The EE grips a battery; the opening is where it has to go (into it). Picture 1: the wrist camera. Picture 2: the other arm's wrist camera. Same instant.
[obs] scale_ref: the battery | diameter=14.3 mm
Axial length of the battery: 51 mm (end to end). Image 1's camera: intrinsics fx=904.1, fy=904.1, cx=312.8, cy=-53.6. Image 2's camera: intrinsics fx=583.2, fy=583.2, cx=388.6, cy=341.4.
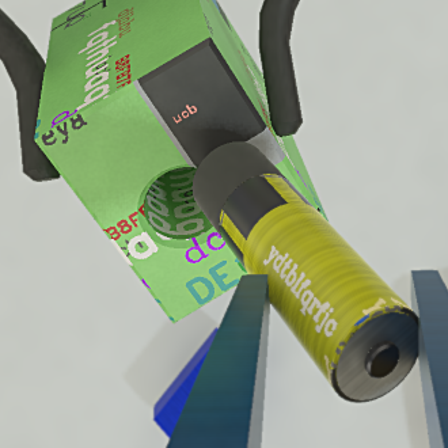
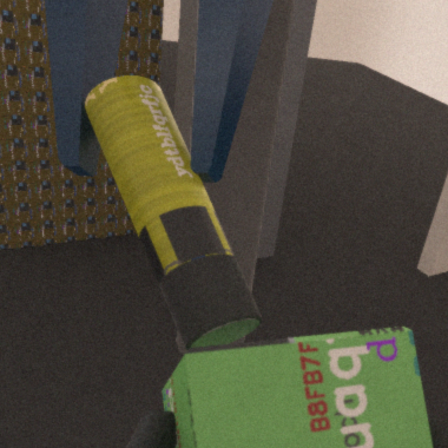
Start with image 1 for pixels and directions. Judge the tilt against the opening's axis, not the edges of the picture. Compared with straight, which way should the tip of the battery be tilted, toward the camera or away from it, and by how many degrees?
Away from the camera, 3°

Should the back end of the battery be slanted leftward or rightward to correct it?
It should be slanted leftward.

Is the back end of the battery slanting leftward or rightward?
It slants rightward.

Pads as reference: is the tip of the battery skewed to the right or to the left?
left

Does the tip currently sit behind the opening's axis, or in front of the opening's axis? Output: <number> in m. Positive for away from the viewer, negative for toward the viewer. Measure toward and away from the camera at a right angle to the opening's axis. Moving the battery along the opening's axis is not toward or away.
-0.0067
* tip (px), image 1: (229, 177)
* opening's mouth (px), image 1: (185, 207)
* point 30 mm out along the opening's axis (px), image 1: (202, 313)
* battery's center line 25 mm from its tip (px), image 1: (293, 253)
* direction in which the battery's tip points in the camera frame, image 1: [-0.47, -0.25, 0.85]
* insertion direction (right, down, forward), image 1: [-0.22, -0.27, 0.94]
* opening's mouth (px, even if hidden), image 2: (281, 359)
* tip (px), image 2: (225, 335)
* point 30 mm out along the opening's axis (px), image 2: (259, 210)
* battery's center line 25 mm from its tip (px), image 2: (173, 214)
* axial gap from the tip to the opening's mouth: 0.0051 m
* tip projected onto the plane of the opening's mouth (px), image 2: (229, 363)
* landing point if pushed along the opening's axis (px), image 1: (225, 163)

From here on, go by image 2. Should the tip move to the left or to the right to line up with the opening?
right

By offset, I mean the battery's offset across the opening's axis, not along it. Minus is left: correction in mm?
9.5 mm
